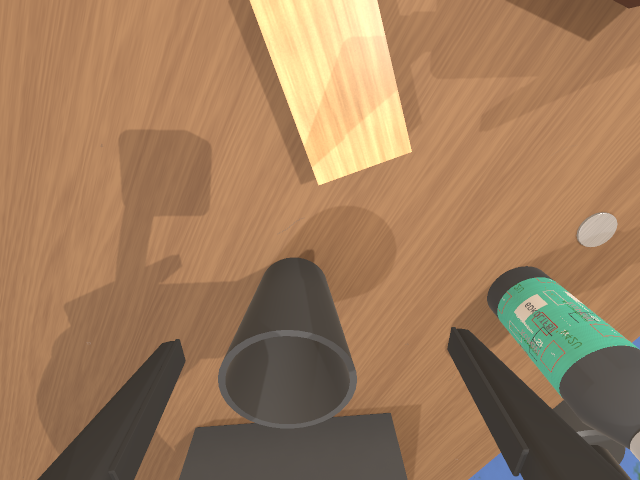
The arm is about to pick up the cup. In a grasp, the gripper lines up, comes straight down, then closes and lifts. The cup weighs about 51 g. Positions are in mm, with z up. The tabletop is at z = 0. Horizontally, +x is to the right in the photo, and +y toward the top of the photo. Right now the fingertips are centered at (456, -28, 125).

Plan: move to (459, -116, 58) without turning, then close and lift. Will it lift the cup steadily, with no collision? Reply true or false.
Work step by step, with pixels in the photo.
Open fingertips: (255, 377) and (385, 371)
Their height above the table: 58 mm
Way in: a finger hits the cup at (247, 418).
Answer: false

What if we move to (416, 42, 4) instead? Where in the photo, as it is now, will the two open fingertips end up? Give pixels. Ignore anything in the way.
(161, 79) and (308, 75)

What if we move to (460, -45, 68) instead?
(241, 287) and (404, 281)
